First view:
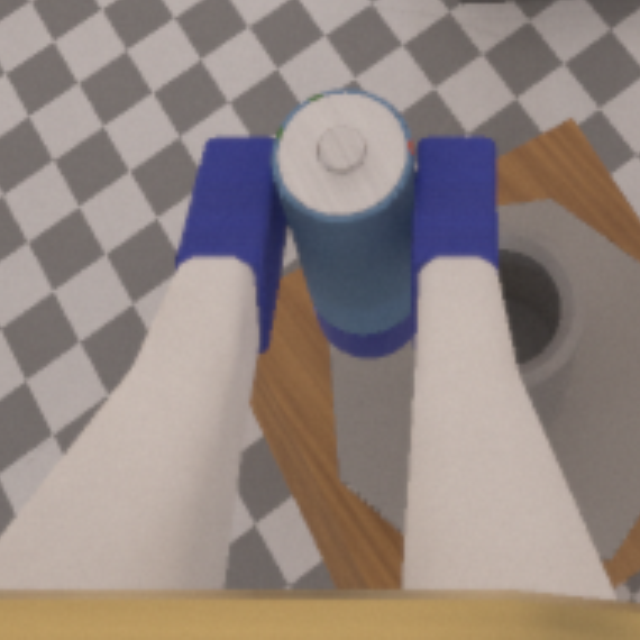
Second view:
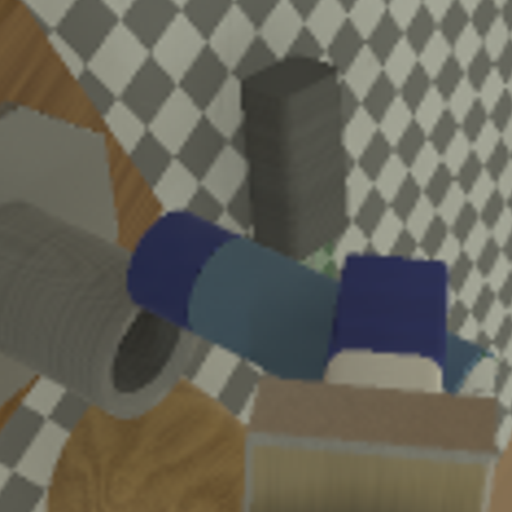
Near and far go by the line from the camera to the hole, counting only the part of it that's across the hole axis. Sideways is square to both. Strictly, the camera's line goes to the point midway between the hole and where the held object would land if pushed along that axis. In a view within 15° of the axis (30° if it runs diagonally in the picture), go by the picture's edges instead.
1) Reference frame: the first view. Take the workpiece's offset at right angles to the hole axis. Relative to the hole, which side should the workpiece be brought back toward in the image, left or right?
Right
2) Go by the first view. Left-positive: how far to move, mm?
-17.0 mm
